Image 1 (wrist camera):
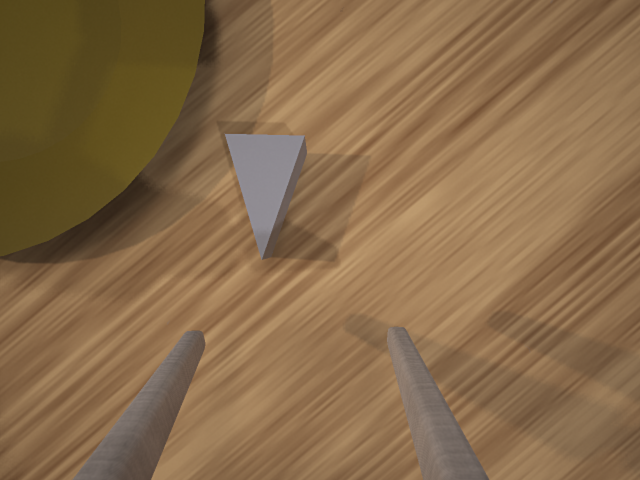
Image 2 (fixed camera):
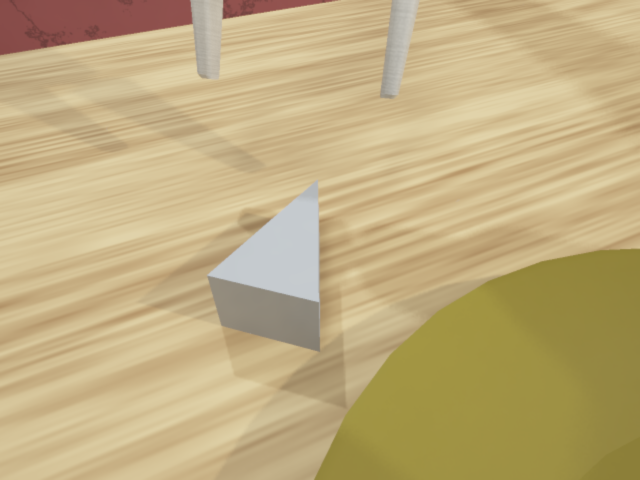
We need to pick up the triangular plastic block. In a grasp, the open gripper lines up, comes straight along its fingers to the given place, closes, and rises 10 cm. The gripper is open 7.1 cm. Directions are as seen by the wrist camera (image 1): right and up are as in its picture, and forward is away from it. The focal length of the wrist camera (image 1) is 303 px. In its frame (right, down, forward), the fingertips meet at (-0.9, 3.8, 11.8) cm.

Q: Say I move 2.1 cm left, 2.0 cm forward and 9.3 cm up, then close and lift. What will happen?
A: The fingers miss it, and close on air.

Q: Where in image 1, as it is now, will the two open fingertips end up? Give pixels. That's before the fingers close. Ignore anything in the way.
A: (175, 119) and (332, 116)
